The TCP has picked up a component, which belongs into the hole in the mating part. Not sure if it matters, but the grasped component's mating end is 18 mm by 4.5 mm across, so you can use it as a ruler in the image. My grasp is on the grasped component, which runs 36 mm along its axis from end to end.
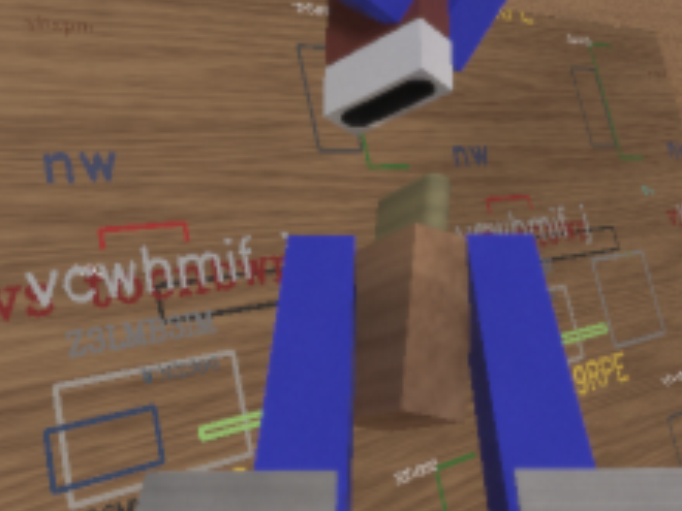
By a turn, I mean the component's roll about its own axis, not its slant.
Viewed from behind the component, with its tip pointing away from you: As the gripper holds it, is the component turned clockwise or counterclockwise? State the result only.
Clockwise
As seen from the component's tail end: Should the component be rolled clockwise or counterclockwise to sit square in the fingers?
Counterclockwise
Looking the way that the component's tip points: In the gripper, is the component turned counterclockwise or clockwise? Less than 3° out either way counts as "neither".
Clockwise
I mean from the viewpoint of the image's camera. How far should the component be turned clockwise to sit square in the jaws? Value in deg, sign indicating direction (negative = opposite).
-30
